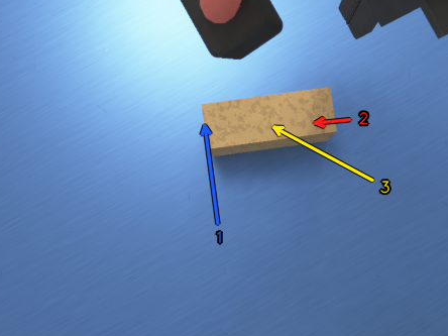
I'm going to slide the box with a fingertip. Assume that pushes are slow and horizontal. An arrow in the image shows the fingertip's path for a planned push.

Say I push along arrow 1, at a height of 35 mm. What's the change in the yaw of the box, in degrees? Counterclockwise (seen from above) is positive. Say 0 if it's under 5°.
-27
